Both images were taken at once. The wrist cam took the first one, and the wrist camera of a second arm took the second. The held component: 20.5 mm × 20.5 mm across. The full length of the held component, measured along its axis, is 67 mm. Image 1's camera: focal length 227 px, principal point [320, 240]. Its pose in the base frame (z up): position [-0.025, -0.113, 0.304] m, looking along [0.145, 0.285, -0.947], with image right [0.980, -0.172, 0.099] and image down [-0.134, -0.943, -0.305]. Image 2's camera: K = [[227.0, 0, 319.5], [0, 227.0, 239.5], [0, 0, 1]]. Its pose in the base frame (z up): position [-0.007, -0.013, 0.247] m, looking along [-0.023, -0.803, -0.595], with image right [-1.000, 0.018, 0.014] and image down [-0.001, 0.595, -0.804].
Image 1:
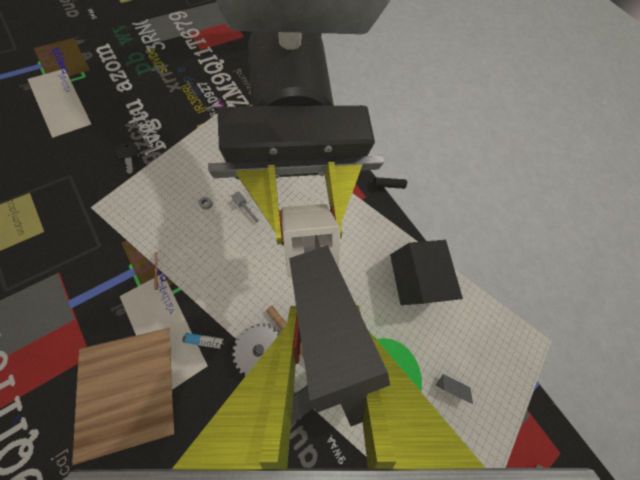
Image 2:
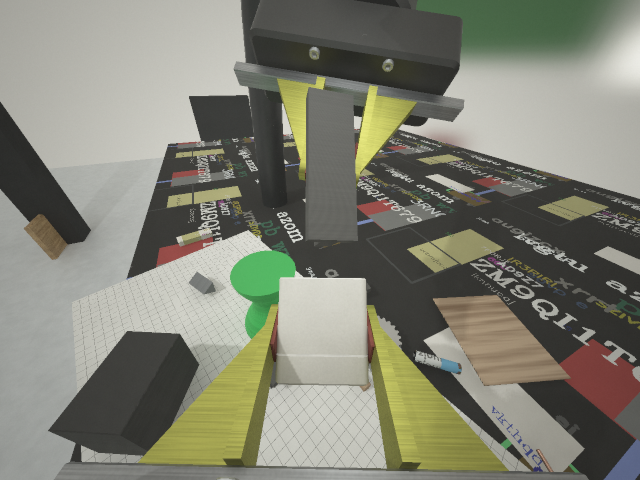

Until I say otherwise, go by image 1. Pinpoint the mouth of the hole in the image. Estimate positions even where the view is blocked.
[312, 252]
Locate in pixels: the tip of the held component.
[313, 267]
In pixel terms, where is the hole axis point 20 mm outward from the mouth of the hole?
[318, 274]
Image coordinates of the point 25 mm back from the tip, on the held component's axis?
[323, 299]
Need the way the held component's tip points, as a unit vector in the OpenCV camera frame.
[-0.19, -0.45, 0.87]
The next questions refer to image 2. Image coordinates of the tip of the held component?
[327, 243]
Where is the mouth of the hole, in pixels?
[322, 278]
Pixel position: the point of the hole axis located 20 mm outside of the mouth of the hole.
[323, 233]
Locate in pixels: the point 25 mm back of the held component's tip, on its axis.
[326, 189]
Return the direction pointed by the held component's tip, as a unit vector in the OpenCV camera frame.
[0.01, 0.99, -0.15]
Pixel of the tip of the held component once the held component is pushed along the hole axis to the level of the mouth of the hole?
[326, 278]
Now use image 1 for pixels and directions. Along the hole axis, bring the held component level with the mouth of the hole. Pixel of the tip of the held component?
[309, 251]
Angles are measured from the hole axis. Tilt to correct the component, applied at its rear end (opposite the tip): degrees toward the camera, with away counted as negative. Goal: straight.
-2°
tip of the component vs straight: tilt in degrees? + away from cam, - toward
+2°
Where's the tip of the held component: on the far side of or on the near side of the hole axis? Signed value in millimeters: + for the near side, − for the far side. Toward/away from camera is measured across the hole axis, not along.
1
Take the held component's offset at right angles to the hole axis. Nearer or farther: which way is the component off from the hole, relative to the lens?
Nearer
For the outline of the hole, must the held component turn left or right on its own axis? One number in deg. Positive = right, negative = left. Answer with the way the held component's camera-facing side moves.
14
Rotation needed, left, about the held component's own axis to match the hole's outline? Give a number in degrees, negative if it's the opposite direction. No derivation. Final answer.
-14
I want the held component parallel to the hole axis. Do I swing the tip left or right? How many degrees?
right, 1°
